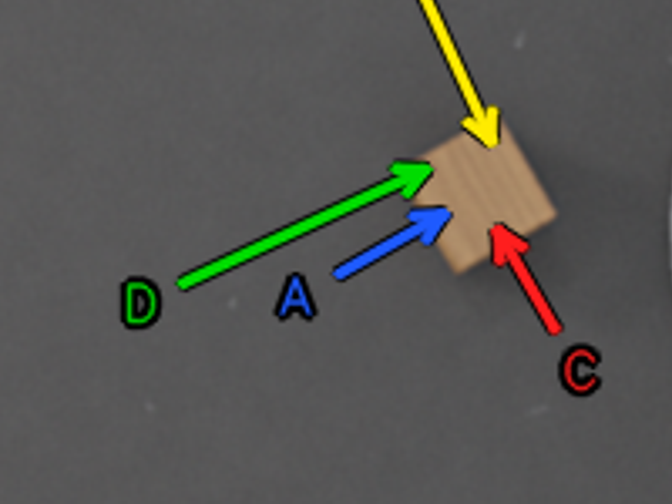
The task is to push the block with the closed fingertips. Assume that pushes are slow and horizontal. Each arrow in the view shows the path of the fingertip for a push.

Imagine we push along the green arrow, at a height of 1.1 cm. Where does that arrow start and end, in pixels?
From [182, 283] to [425, 169]

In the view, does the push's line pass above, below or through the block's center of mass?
Above it

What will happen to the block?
It slides, and turns clockwise by about 30° (seen from above).
